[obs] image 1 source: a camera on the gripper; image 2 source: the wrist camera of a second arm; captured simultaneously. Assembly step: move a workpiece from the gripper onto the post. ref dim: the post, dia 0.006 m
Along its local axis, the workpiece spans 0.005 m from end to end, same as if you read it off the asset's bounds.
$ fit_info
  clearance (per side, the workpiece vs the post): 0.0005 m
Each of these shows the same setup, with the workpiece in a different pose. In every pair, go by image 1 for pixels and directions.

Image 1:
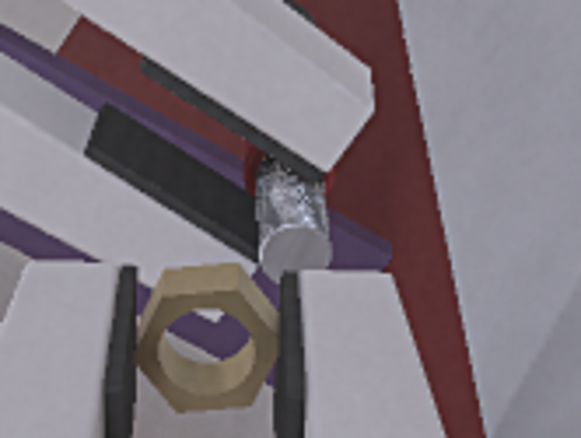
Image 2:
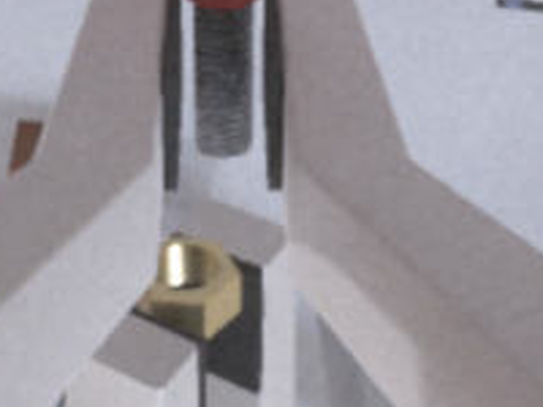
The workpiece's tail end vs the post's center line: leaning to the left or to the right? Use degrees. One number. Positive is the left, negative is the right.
-0.1
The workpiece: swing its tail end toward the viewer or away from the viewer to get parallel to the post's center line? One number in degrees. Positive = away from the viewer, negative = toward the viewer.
1.2
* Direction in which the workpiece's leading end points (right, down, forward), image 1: [0.04, -0.47, 0.88]

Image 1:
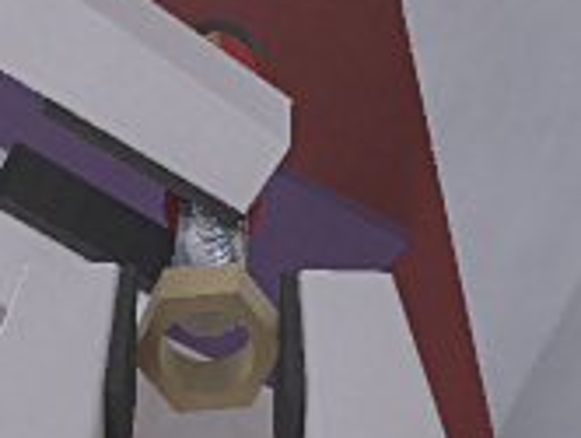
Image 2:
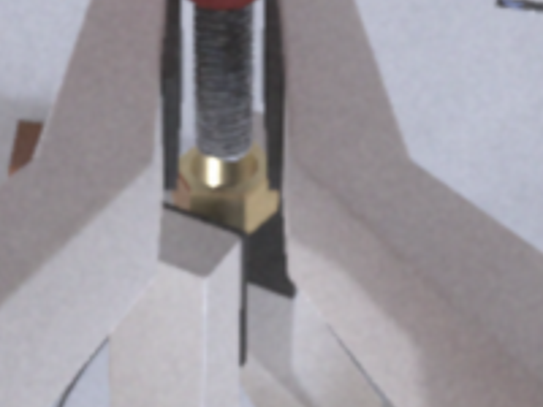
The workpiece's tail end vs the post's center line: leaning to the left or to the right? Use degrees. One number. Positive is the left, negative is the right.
0.0
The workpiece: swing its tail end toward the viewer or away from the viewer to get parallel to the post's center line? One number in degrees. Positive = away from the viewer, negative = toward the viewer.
0.0
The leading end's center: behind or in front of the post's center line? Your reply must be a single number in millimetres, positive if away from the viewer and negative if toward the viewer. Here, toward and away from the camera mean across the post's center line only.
0
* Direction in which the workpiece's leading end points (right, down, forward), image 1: [0.04, -0.49, 0.87]

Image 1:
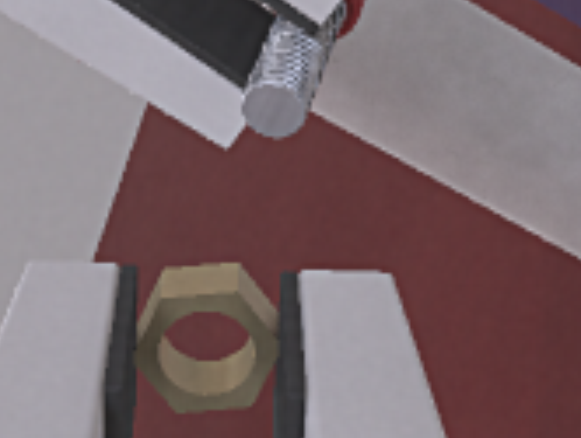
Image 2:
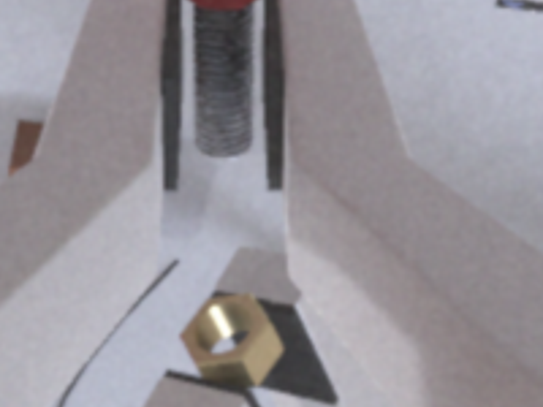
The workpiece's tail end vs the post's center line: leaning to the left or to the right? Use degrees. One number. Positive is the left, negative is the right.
-8.9
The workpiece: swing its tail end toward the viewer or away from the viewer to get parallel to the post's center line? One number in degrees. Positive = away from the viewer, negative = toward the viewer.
17.7
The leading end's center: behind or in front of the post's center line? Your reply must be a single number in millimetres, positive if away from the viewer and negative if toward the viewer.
1
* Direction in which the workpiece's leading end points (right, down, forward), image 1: [0.04, -0.49, 0.87]
